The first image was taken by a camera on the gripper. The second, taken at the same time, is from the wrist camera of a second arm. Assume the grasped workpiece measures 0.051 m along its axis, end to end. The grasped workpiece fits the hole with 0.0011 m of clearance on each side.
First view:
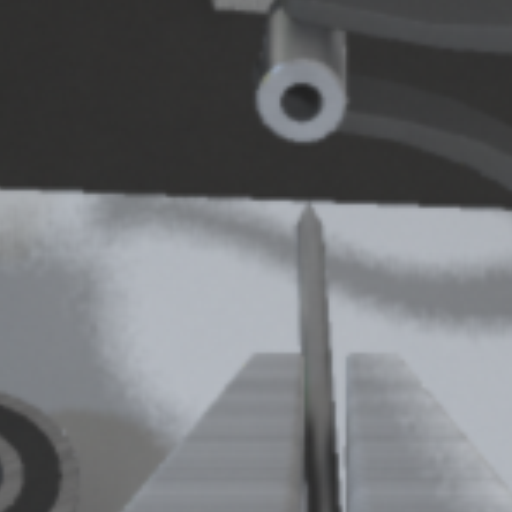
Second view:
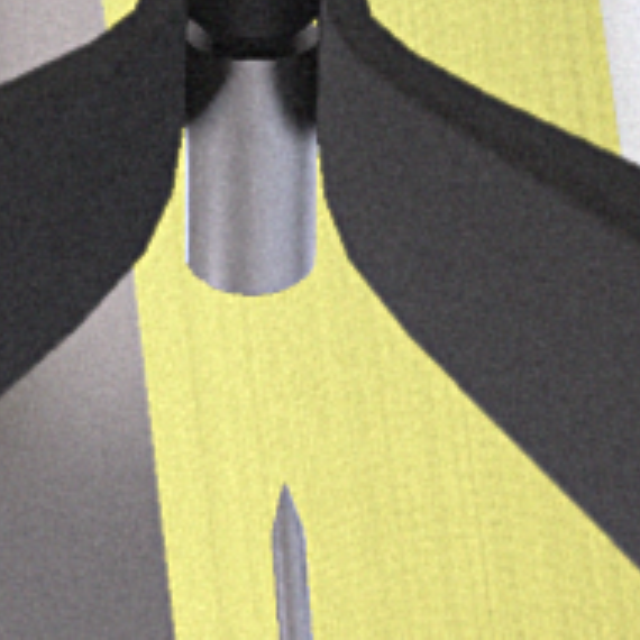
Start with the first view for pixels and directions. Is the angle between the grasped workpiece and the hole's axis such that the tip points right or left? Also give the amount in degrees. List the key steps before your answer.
Tip at [308, 204]
30 mm back along its center line: [318, 410]
If it were straight, that would be at [304, 384]
The difference has a component of 15.7 px right
At about 12.36 px/mm, that's 15.7 / 12.36 = 1.3 mm
Its rear end leans asin(1.3 / 30) = 2° that way, so its tip points left
Final answer: 2 degrees left

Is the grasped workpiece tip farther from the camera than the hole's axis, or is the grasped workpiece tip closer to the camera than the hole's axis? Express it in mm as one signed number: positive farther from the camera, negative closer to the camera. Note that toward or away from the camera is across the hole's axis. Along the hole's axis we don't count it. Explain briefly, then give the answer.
The first view: tip at [308, 204], hole at [301, 102]
The second view: tip at [284, 484], hole at [250, 260]
Let g be the gap along the axis, d the offset away from the first view's camera, and s the offset to the right in the first view
s ≈ 1.0 mm
In the first view it looks 10.1 mm out along the axis: 0.41 g + 0.91 d - 0.01 s = 10.1
In the second view it looks 15.9 mm out along the axis: 0.85 g + 0.12 d + 0.51 s = 15.9
Solving: g = 17.7 mm, d = 3.2 mm
Final answer: 3.2

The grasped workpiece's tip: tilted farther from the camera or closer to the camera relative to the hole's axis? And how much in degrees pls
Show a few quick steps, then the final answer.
Tip at [308, 204]
30 mm back along its center line: [318, 410]
If it were straight, that would be at [304, 384]
The difference has a component of 26.7 px farther from the camera
At about 9.88 px/mm, that's 26.7 / 9.88 = 2.7 mm
Its rear end leans asin(2.7 / 30) = 5° that way, so its tip points closer to the camera
Final answer: 5 degrees closer

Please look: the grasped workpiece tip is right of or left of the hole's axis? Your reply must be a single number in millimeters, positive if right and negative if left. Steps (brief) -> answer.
Tip at [308, 204], hole at [301, 102]
Gap along the axis ≈ 17.7 mm
Pushed straight in, it lands at [310, 128]
Its miss has a component of 8.9 px right
Scale that way ≈ 8.99 px/mm
Offset = 8.9 / 8.99 = 1.0 mm
Final answer: 1.0
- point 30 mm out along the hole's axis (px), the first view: [296, 239]
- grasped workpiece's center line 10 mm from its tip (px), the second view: [293, 605]
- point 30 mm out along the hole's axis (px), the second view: [247, 607]
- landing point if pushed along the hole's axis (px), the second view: [287, 273]
